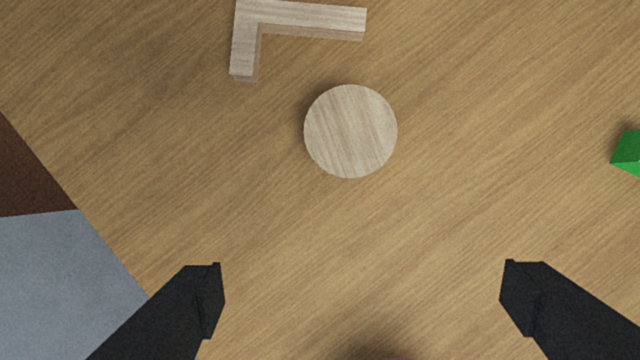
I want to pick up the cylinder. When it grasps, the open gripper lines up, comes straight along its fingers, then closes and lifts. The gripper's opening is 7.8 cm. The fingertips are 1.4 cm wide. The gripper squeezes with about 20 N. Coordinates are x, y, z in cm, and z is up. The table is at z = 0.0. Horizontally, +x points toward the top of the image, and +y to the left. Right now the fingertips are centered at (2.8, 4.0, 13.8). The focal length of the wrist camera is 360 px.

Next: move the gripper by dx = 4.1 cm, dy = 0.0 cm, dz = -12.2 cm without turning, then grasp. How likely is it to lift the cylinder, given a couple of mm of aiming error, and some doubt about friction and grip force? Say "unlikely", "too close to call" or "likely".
too close to call
